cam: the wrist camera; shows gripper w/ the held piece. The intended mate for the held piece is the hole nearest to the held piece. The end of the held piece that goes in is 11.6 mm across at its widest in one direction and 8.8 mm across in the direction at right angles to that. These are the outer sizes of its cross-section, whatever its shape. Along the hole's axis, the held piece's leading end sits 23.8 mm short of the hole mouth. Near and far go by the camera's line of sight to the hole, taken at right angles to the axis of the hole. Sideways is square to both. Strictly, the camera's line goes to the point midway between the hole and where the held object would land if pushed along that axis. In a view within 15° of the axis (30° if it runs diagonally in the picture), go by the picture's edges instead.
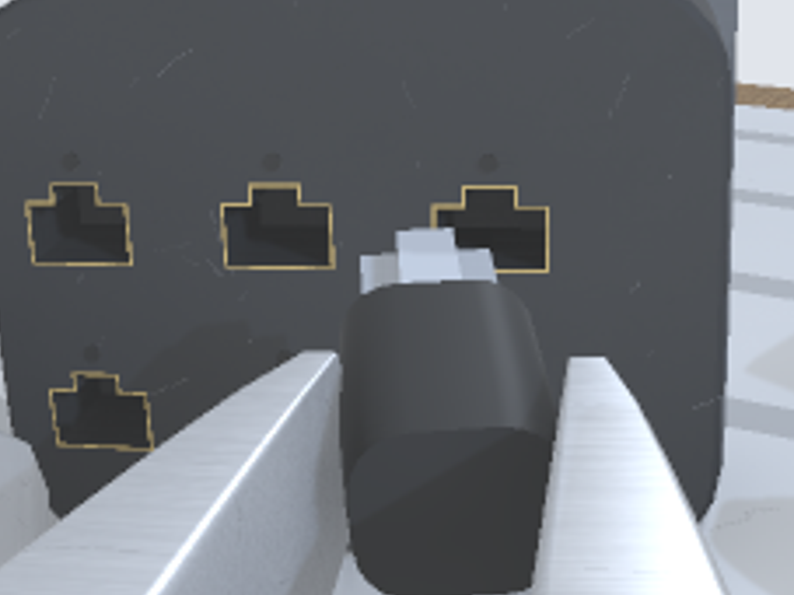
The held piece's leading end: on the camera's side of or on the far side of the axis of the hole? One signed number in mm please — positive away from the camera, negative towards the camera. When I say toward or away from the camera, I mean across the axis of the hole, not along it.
-1.7
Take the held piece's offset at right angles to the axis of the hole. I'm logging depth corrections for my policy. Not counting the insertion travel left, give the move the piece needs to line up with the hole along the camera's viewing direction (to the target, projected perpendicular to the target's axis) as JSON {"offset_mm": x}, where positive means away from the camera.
{"offset_mm": 1.7}
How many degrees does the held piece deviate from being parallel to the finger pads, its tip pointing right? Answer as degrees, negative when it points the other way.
-11
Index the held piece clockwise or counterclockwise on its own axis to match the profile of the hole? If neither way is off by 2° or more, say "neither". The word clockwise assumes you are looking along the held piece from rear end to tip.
neither
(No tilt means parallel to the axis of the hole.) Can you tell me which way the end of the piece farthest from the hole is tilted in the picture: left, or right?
Right
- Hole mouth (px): (490, 239)
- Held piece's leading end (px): (426, 284)
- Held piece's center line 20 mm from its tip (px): (440, 388)
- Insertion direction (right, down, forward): [0.03, -0.29, 0.96]
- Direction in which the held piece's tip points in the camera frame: [-0.16, -0.36, 0.92]
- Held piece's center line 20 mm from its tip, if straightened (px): (390, 370)
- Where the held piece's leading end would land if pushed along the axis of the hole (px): (457, 210)
